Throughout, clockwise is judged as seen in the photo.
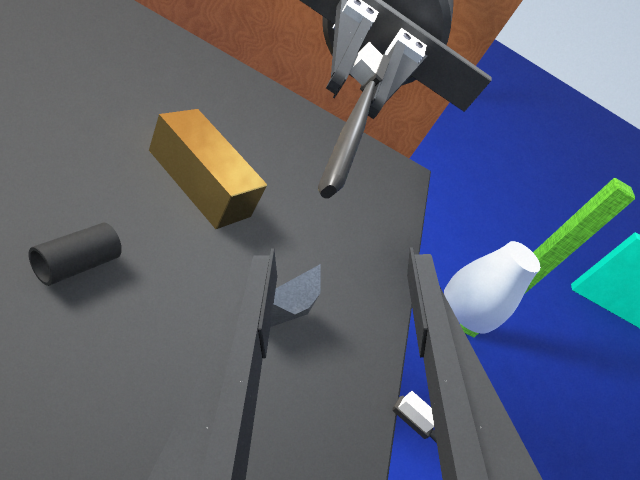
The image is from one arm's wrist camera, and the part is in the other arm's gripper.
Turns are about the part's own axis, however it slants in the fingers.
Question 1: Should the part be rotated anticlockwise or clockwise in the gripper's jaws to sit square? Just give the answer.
Anticlockwise
